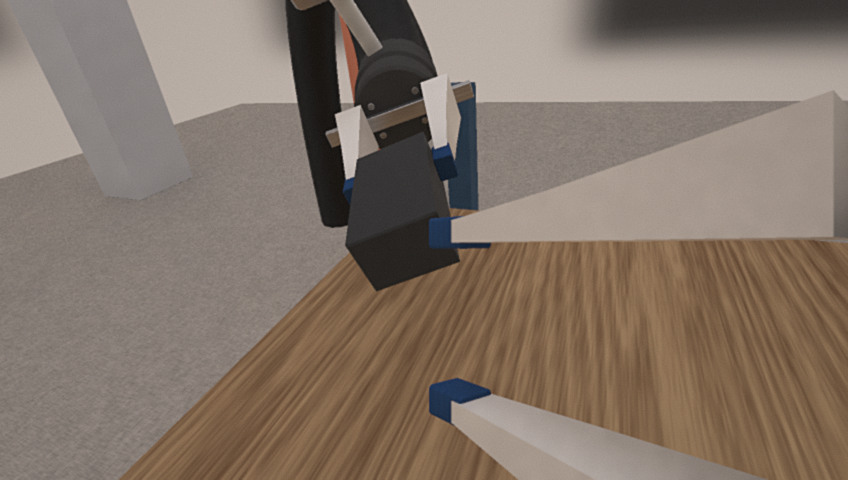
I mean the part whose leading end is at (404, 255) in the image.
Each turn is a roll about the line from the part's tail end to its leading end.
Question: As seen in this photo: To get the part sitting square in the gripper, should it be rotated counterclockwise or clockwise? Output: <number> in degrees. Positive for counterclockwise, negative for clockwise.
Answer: -3
